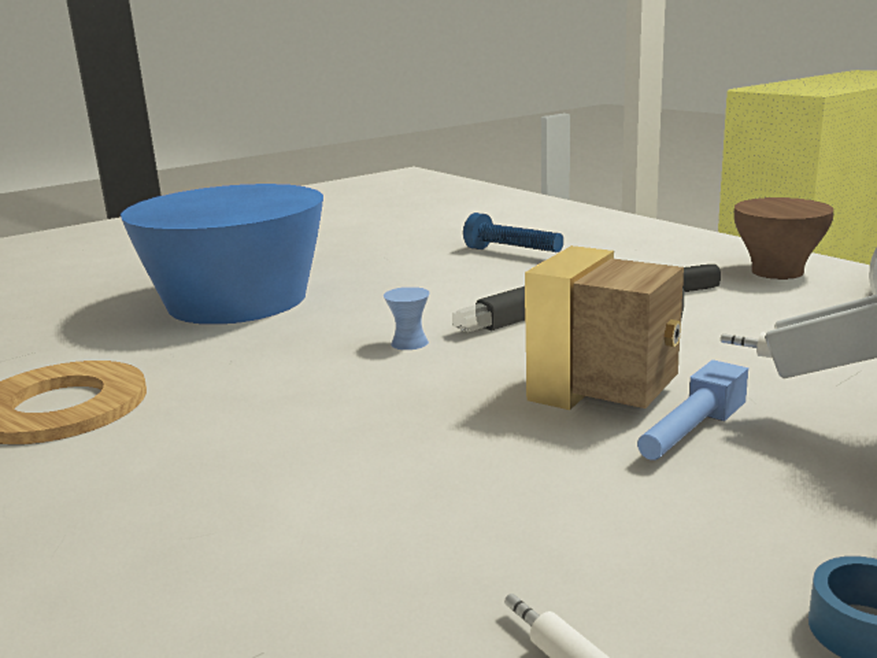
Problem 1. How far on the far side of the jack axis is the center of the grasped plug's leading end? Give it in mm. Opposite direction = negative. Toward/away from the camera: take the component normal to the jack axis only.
8
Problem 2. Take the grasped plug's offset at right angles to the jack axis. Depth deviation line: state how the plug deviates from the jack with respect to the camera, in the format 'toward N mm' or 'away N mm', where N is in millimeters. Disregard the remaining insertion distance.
away 8 mm
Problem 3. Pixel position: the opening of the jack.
[676, 333]
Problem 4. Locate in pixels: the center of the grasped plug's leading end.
[721, 338]
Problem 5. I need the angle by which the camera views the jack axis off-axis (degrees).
73°
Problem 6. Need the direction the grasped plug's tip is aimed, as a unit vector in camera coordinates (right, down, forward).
[-0.83, -0.16, 0.53]
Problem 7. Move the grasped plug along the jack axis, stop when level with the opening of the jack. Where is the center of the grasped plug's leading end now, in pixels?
[683, 331]
